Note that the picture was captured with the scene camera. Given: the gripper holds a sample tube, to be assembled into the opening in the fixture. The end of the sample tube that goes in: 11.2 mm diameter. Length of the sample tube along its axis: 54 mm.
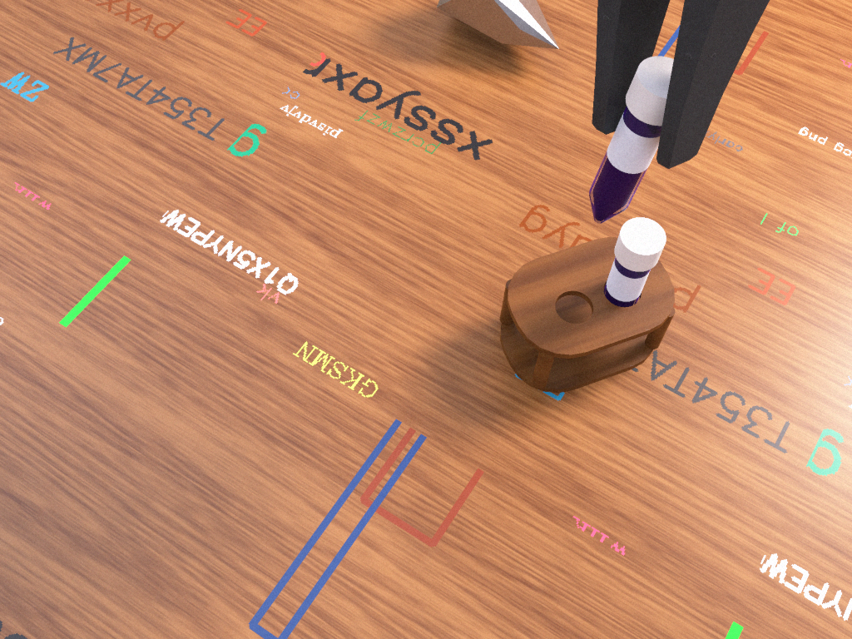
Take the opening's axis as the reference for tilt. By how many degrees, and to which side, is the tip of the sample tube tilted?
5.5° to the left
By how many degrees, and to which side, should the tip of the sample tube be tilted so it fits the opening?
5.5° to the right
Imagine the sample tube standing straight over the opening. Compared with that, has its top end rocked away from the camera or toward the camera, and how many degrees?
Away from the camera, 2.8 degrees.
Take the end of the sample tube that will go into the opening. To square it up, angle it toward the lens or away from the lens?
Away from the lens
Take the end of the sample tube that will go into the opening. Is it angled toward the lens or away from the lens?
Toward the lens
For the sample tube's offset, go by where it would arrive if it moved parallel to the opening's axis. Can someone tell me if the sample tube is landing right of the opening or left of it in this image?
It's landing left of it.
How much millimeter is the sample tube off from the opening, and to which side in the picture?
0.6 mm to the left
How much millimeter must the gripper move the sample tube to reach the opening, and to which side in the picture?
0.6 mm to the right
